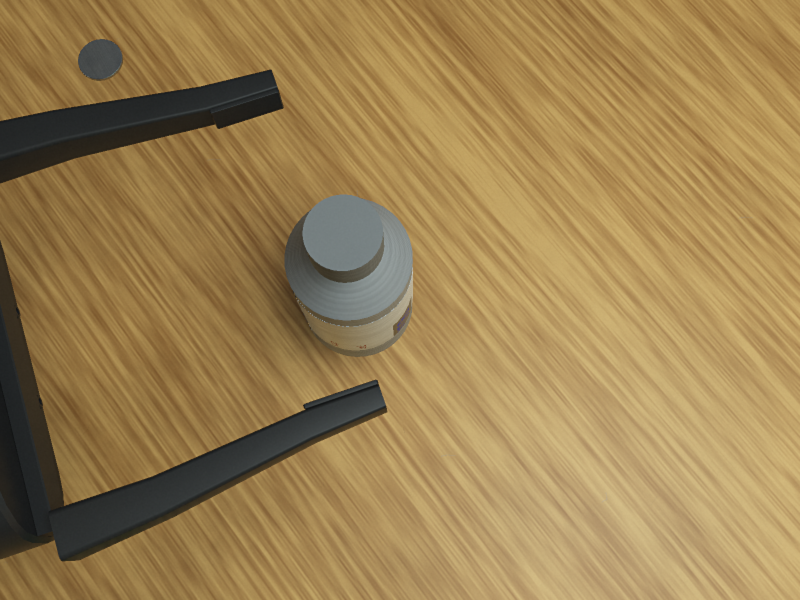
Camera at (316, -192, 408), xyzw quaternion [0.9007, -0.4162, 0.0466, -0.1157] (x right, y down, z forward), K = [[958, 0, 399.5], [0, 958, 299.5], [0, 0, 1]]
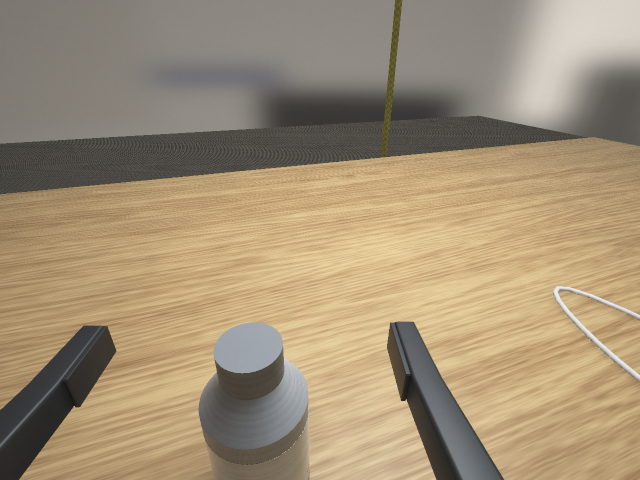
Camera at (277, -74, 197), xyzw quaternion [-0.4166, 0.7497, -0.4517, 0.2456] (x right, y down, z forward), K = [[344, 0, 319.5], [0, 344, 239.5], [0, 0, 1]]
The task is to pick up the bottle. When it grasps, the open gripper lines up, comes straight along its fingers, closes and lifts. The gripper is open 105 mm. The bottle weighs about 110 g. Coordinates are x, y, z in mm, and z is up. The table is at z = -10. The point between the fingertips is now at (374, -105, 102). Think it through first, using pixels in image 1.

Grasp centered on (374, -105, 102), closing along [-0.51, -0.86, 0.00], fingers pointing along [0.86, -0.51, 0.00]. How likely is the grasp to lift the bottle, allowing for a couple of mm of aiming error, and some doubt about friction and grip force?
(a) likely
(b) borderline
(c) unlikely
Open fingertips: (281, 100) and (377, 382)
Their height above the table: 112 mm
Way in: clear.
Between the pads: nothing. They close 4 mm to the side of it.
Answer: c
